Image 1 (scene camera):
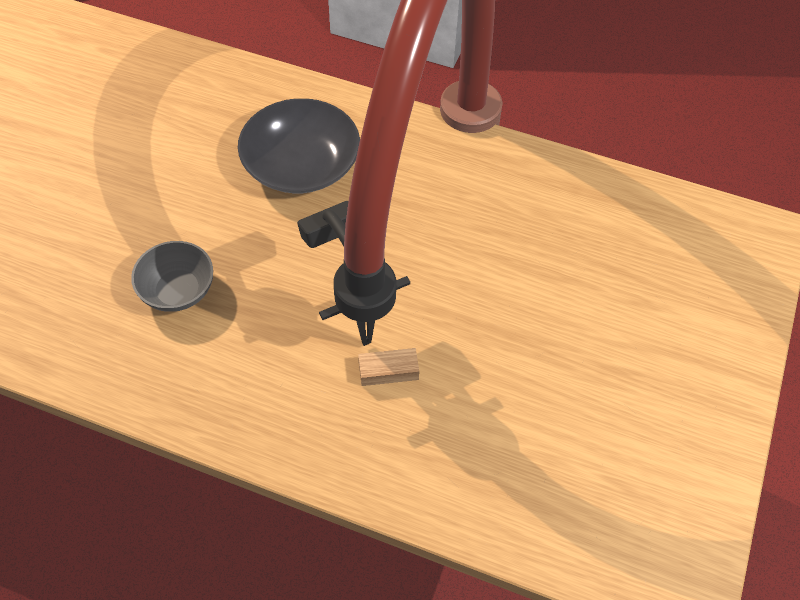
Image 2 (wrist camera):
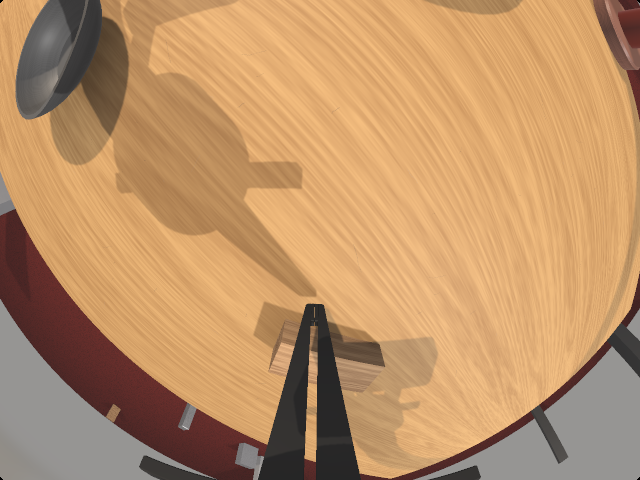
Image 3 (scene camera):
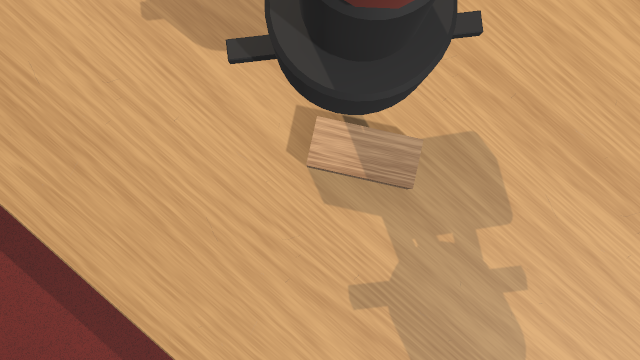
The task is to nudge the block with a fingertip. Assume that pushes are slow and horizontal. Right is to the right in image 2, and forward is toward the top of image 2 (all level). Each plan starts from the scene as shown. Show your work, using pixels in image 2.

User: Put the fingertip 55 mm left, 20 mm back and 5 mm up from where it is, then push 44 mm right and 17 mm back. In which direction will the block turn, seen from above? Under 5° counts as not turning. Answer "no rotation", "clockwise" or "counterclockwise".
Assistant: Center of mass: [326, 359]
Path: [230, 331] to [299, 353]
The line of the push goes through the center of mass.
That leaves almost no lever to turn it.
Answer: no rotation

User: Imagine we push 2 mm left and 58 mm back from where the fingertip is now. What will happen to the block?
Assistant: Center of mass: [326, 359]
Path: [314, 306] to [313, 367]
Looking along the push, its line passes 9 mm right of the center of mass.
Pushing on the right turns it counterclockwise.
Answer: It slides, and turns counterclockwise by about 40° (seen from above).

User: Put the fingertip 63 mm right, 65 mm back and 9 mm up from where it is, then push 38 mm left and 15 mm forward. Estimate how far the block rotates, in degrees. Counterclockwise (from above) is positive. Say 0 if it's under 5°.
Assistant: Center of mass: [326, 359]
Path: [399, 377] to [352, 370]
The line of the push goes through the center of mass.
That leaves almost no lever to turn it.
Answer: 0
